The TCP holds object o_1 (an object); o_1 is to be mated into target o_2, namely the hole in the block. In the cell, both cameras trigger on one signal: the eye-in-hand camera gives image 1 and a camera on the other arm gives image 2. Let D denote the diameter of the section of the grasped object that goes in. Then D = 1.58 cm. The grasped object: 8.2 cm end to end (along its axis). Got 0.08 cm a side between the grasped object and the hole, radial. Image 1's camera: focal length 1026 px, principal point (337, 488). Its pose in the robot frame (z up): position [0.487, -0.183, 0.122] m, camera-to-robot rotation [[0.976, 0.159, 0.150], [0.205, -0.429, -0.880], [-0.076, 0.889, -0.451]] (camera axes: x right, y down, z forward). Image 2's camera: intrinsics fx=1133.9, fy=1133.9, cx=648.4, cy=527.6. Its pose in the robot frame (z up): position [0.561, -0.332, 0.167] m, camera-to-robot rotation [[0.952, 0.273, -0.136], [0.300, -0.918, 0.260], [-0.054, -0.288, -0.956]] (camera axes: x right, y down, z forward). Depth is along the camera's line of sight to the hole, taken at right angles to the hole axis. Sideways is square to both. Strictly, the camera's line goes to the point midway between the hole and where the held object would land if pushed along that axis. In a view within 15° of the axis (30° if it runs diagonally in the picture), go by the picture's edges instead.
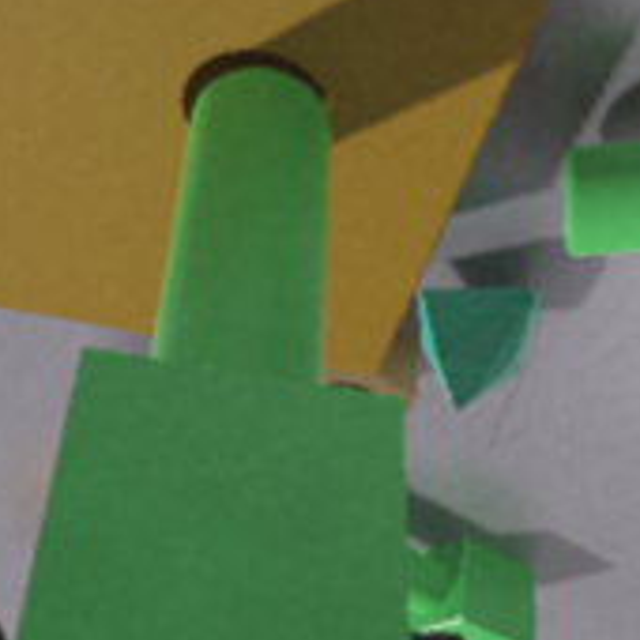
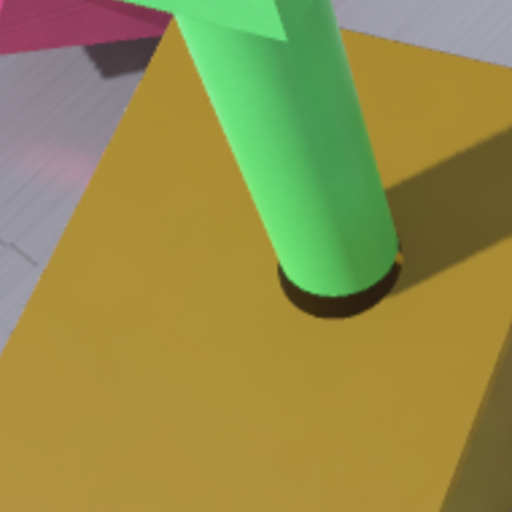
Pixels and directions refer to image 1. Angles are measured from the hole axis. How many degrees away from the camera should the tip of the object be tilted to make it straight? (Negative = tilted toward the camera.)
-10°
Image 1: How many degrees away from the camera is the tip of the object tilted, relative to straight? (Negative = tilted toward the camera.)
10°
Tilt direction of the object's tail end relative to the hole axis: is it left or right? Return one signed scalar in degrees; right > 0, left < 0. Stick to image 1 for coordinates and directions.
1
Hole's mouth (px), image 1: (256, 112)
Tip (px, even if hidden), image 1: (261, 126)
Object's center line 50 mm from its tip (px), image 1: (225, 477)
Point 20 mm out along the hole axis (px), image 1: (236, 248)
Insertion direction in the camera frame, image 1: [0.08, -0.89, 0.45]
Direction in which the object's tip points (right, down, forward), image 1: [0.02, -0.81, 0.59]
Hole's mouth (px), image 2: (340, 262)
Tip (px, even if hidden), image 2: (340, 253)
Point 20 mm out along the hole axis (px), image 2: (288, 178)
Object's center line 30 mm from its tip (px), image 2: (279, 79)
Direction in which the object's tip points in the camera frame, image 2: [-0.02, 0.43, 0.90]
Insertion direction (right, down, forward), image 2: [0.05, 0.29, 0.96]
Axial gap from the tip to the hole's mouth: 2 mm
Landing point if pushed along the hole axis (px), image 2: (346, 262)
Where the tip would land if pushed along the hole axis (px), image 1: (263, 112)
